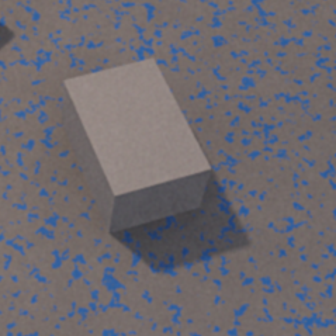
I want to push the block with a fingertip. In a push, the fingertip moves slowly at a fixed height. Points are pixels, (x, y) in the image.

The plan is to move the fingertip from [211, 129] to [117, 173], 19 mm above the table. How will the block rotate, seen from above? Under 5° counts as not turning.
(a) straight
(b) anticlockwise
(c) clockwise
c

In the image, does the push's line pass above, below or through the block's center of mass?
Below it

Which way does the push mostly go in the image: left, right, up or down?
left
